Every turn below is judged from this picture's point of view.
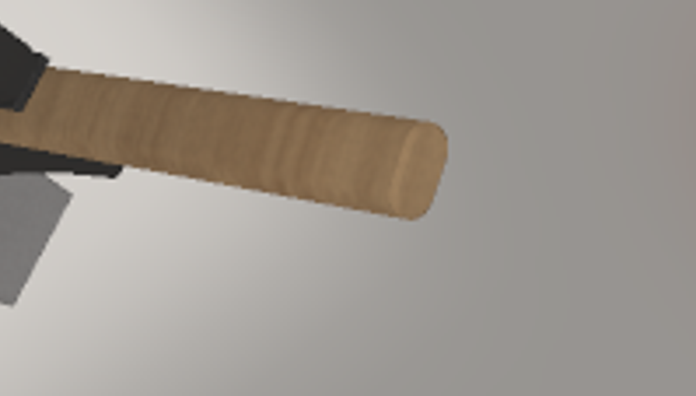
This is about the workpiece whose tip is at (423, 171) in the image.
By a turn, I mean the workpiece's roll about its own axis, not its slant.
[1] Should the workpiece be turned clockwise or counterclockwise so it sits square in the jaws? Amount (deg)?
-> Clockwise, 11°
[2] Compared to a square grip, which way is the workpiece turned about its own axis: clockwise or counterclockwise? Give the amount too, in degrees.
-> Counterclockwise, 11°
